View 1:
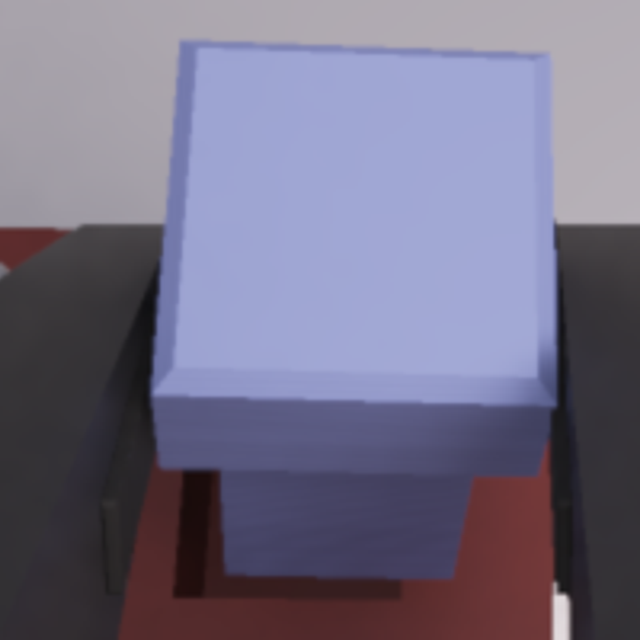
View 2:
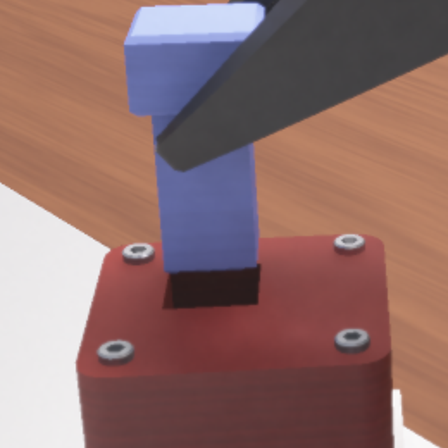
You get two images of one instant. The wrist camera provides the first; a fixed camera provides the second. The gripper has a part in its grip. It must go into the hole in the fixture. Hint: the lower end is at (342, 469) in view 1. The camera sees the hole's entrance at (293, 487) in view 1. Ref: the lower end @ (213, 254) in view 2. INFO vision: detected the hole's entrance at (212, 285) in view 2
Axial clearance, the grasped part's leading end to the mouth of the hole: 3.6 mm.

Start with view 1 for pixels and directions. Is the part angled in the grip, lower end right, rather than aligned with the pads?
no
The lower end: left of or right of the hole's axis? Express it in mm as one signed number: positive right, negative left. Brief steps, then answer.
Lower end at (342, 469), hole at (293, 487)
Gap along the axis ≈ 3.6 mm
Pushed straight in, it lands at (345, 489)
Its miss has a component of 50.9 px right
Scale that way ≈ 16.02 px/mm
Offset = 50.9 / 16.02 = 3.2 mm
Final answer: 3.2
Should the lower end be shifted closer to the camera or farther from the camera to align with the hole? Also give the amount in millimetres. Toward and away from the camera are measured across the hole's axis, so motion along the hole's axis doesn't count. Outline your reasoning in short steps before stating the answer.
View 1: lower end at (342, 469), hole at (293, 487)
View 2: lower end at (213, 254), hole at (212, 285)
Let g be the gap along the axis, d the offset away from view 1's camera, and s the offset to the right in view 1
s ≈ 3.2 mm
In view 1 it looks 0.4 mm out along the axis: 0.33 g + 0.94 d - 0.03 s = 0.4
In view 2 it looks 4.7 mm out along the axis: 0.89 g - 0.05 d + 0.45 s = 4.7
Solving: g = 3.6 mm, d = -0.7 mm
Final answer: 0.7 mm farther
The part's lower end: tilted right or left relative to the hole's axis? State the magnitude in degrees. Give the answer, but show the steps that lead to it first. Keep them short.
Lower end at (342, 469)
30 mm back along its center line: (357, 268)
If it were straight, that would be at (317, 269)
The difference has a component of 39.5 px right
At about 19.63 px/mm, that's 39.5 / 19.63 = 2.0 mm
Its back end leans asin(2.0 / 30) = 4° that way, so its lower end points left
Final answer: 4° left
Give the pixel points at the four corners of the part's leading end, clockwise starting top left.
(245, 369), (446, 375), (444, 574), (233, 569)
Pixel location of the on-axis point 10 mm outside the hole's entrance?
(283, 431)
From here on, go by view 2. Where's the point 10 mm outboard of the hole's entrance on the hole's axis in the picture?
(208, 226)
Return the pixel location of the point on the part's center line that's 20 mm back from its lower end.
(204, 130)
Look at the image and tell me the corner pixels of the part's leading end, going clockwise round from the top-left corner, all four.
(174, 241), (256, 237), (253, 268), (167, 273)
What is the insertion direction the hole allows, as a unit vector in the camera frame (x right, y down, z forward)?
[-0.01, 0.92, 0.39]
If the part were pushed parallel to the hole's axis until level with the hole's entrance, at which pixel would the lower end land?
(214, 276)
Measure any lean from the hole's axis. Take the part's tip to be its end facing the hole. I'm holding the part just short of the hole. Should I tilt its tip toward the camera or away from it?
Away from the camera.
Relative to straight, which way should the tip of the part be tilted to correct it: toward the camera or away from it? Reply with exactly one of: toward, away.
away
